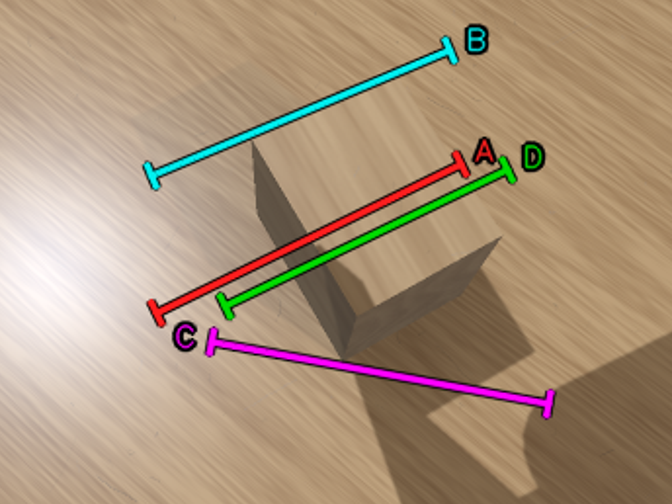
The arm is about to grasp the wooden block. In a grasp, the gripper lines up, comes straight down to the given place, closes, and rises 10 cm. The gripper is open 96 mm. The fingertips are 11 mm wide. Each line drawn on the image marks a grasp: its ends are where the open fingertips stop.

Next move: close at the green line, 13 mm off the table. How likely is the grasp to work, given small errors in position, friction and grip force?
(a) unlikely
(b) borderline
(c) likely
c
